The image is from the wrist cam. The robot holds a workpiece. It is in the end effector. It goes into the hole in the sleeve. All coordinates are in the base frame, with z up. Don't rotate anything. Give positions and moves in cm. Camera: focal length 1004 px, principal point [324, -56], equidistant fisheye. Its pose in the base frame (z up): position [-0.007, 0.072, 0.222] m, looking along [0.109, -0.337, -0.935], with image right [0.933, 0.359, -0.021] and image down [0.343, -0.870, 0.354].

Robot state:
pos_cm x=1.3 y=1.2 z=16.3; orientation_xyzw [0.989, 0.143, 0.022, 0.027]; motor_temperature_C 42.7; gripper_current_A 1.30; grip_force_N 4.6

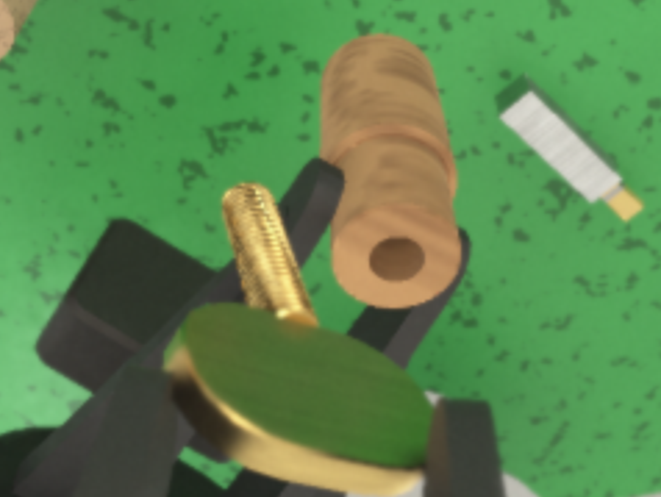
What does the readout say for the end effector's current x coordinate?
1.3
